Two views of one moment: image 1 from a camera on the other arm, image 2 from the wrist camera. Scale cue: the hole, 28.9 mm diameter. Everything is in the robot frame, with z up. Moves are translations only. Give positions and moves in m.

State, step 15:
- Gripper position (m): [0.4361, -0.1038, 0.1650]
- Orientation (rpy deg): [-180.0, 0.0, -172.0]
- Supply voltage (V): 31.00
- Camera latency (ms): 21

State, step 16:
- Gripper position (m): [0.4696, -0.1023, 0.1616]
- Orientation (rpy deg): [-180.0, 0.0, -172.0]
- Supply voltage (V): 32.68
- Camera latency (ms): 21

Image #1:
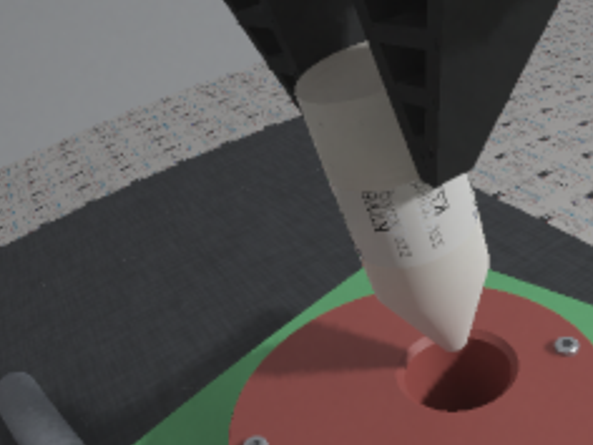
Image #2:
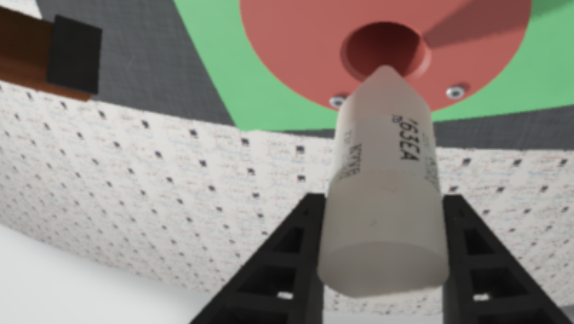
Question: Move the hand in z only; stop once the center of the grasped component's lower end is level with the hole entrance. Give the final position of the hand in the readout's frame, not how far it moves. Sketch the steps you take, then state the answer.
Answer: Now at [0.4696, -0.1023, 0.1616]
Move by [0.0000, 0.0000, -0.0090]
x: 0.4696 + 0.0000 = 0.4696
y: -0.1023 + 0.0000 = -0.1023
z: 0.1616 - 0.0090 = 0.1526
Final answer: [0.4696, -0.1023, 0.1526]

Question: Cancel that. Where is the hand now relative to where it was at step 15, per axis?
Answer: [0.0335, 0.0015, -0.0034]

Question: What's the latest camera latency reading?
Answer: 21 ms
